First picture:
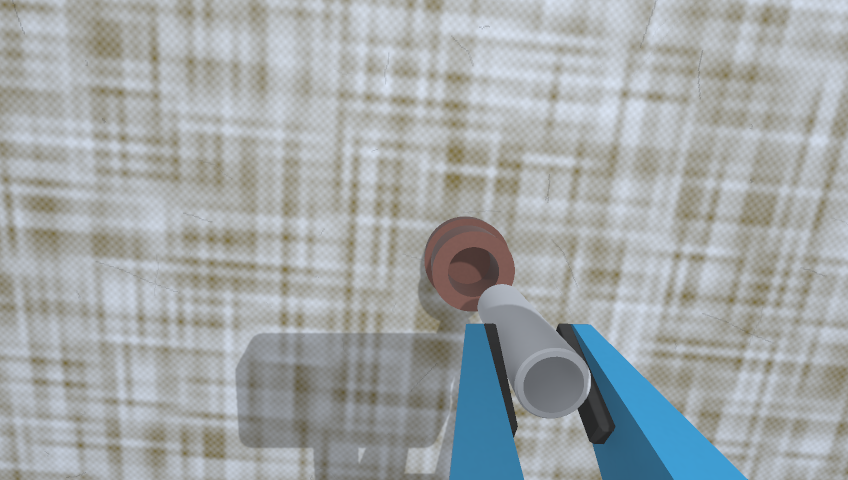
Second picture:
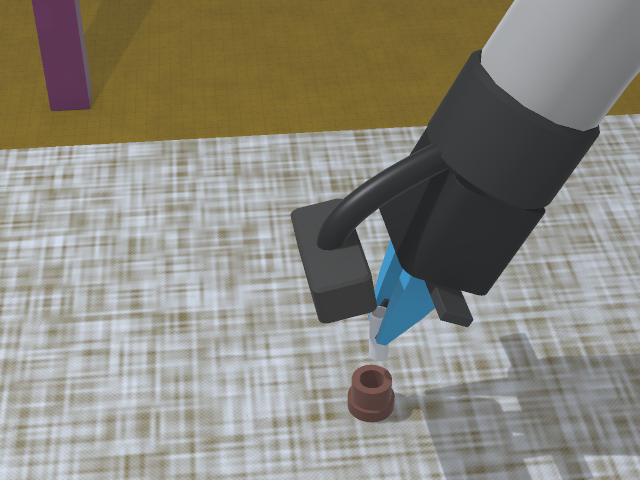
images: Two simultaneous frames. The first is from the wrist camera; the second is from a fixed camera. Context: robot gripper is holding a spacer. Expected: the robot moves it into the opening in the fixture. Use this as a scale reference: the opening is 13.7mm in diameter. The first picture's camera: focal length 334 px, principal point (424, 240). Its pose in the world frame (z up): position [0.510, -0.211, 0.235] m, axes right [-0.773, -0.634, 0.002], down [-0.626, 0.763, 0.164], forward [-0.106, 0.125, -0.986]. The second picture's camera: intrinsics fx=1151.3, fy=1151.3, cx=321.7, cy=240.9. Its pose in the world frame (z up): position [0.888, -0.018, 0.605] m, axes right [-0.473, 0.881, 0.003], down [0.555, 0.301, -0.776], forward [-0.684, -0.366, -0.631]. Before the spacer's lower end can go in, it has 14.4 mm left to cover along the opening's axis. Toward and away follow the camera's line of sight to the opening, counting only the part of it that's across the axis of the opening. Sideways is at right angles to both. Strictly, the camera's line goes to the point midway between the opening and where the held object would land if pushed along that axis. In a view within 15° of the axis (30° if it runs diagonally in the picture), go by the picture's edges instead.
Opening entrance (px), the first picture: (473, 272)
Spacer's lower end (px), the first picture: (500, 306)
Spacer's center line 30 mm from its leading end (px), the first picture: (552, 383)
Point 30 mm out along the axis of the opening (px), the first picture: (498, 315)
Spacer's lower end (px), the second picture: (378, 354)
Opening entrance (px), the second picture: (371, 379)
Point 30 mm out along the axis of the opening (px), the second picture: (373, 339)
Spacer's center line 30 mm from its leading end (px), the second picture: (379, 313)
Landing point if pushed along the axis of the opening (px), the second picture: (377, 372)
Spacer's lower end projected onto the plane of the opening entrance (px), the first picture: (488, 287)

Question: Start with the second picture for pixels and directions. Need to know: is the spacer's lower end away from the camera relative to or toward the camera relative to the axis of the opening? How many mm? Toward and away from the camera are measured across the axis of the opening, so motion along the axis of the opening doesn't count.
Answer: Away, 5.1 mm

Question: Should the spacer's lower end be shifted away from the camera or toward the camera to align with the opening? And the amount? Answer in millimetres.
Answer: Toward, 5.1 mm

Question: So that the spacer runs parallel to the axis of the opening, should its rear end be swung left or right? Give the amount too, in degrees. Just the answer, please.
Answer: Right, 1°

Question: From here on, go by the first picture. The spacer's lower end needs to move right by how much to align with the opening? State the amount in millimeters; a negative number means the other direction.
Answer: -1.4
